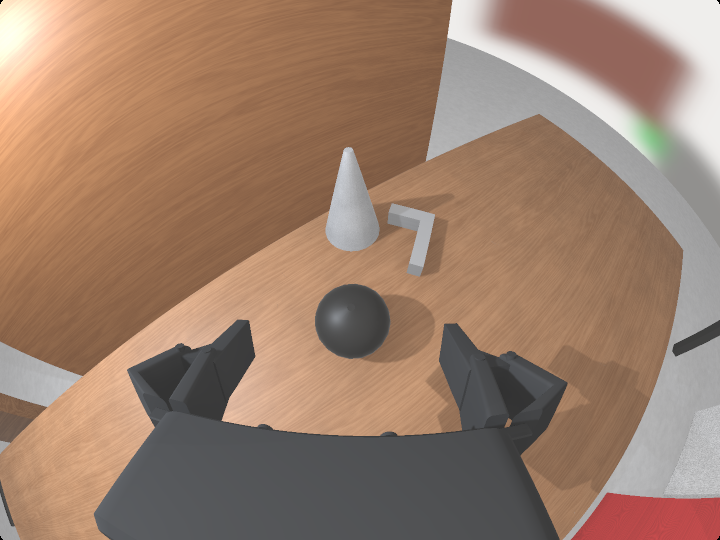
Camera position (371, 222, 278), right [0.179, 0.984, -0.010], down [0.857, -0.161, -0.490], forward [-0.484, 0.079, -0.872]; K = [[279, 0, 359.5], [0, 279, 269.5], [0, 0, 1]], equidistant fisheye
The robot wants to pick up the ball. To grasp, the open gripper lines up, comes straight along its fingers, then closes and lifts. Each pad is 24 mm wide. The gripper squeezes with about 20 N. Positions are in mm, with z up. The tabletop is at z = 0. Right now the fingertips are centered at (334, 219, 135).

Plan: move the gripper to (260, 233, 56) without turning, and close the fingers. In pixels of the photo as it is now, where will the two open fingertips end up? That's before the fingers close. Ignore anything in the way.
(296, 283) and (410, 284)

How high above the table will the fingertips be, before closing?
56 mm

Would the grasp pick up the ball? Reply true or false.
false
